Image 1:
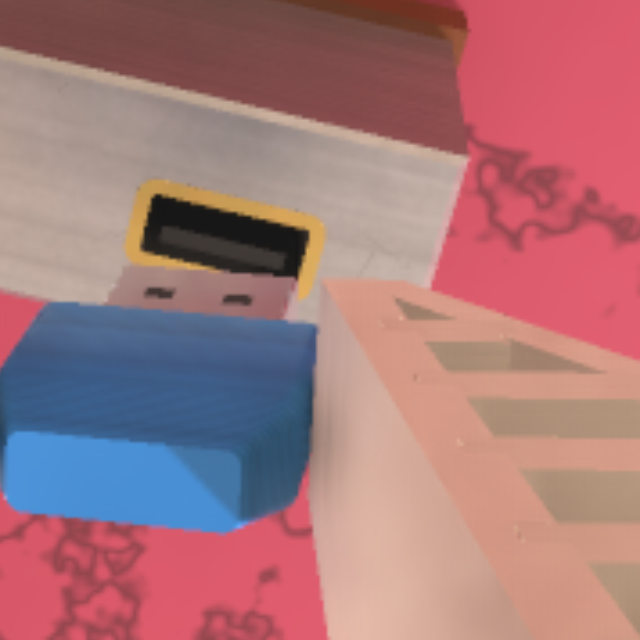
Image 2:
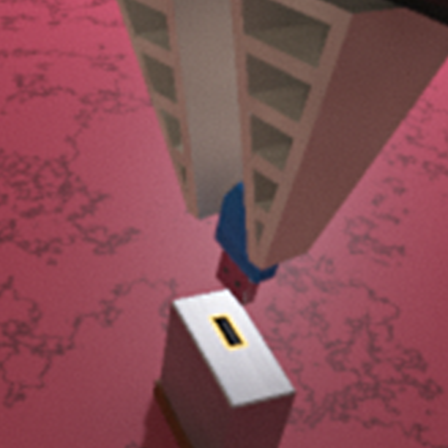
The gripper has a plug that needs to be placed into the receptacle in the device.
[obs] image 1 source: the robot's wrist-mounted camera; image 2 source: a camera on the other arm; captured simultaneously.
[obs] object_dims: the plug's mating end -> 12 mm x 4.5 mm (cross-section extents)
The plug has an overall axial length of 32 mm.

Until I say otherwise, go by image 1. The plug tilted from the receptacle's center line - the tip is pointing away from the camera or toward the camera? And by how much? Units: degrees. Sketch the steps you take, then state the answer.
If it were straight, the plug would be seen about 21° from end-on
It's seen about 21° from end-on
Its back end leans 21 - 21 = 0°
=> 0 degrees
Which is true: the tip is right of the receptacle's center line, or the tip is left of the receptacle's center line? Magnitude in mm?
left, 0.3 mm
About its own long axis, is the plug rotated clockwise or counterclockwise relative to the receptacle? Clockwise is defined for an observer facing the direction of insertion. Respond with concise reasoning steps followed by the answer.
Across its tip, its midline runs from (125, 293) to (297, 308)
Matched to the receptacle, that would run from (127, 277) to (294, 324)
So it's rolled about 11° counterclockwise
=> counterclockwise
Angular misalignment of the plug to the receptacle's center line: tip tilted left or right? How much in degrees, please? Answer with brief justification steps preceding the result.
Tip at (210, 300)
30 mm back along its center line: (128, 468)
If it were straight, that would be at (182, 484)
The difference has a component of 55.5 px left
At about 17.37 px/mm, that's 55.5 / 17.37 = 3.2 mm
Its back end leans asin(3.2 / 30) = 6° that way, so its tip points right
=> right, 6 degrees
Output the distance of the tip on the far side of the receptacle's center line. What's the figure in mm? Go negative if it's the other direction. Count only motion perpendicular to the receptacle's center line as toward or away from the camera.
-1.1
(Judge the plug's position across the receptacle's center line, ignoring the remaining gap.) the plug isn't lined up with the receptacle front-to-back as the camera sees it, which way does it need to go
back, away from the camera
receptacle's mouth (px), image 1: (224, 240)
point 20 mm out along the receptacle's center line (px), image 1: (209, 338)
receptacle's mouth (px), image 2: (227, 330)
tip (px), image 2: (234, 289)
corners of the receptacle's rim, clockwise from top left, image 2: (211, 317), (226, 314), (244, 344), (229, 347)
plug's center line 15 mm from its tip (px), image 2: (246, 248)
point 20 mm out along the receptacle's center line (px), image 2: (239, 275)
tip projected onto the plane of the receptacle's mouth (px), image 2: (224, 332)
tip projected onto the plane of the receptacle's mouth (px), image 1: (222, 225)
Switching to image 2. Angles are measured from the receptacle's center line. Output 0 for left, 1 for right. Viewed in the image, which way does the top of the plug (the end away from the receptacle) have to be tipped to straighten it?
0
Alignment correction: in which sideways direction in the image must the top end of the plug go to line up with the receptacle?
Left
